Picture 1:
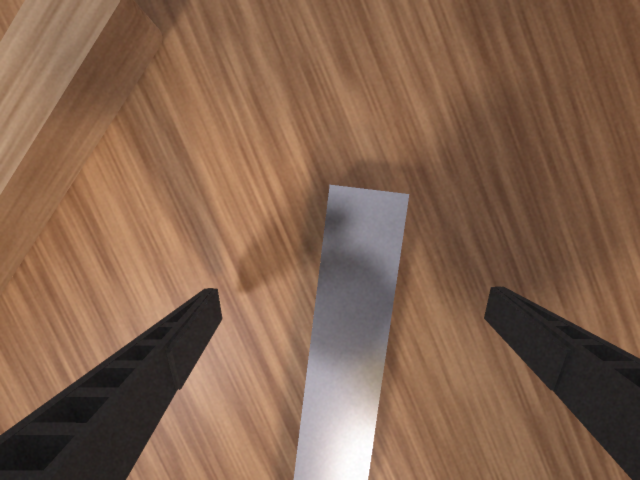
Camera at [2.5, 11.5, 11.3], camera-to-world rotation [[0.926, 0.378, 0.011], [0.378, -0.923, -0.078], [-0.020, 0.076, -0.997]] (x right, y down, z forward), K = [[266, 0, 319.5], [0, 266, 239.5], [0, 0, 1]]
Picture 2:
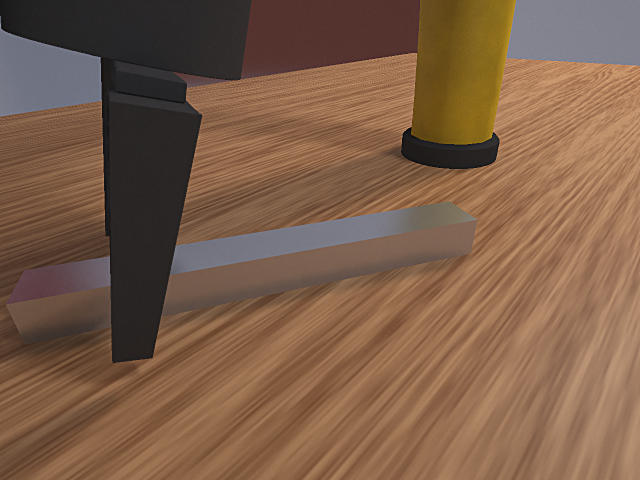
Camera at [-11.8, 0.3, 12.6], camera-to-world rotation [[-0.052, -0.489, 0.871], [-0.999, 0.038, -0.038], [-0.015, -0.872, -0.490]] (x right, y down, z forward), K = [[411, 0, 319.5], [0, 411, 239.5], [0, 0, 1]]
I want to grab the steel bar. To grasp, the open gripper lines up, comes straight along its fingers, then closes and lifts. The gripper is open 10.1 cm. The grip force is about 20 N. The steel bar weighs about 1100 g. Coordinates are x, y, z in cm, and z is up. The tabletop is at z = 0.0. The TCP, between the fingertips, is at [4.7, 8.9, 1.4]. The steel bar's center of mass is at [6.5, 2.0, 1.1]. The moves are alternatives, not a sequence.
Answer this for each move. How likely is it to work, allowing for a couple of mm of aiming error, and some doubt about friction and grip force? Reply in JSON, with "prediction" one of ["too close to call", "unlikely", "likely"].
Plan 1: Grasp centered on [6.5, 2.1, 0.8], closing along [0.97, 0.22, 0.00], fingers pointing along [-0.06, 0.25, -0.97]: {"prediction": "likely"}
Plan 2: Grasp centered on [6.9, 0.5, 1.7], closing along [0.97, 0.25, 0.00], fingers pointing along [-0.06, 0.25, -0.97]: {"prediction": "too close to call"}
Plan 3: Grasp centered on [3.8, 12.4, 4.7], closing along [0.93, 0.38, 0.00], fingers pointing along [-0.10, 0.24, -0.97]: {"prediction": "unlikely"}
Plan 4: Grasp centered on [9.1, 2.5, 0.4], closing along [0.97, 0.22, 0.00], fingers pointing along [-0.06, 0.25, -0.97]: {"prediction": "likely"}
